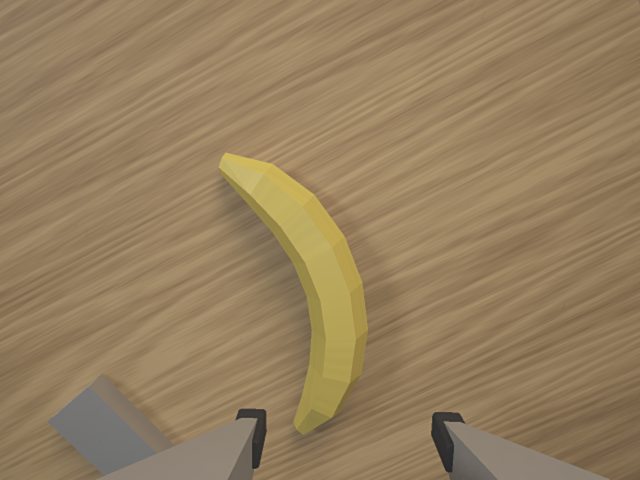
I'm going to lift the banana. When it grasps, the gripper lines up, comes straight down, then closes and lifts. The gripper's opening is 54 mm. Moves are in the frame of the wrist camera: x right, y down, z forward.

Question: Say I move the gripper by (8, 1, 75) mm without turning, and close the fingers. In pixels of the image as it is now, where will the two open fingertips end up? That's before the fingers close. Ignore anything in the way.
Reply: (301, 358) and (408, 360)

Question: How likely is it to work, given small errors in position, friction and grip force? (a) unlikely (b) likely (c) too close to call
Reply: c

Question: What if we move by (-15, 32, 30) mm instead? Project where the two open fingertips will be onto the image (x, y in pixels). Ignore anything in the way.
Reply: (238, 470) and (374, 473)

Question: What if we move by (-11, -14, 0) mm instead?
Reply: (234, 377) and (398, 380)

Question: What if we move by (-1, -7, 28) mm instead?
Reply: (272, 373) and (409, 376)

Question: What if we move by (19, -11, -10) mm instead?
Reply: (324, 399) and (501, 402)

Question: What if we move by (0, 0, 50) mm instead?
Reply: (280, 373) and (401, 375)

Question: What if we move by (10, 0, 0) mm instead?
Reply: (296, 421) and (461, 424)
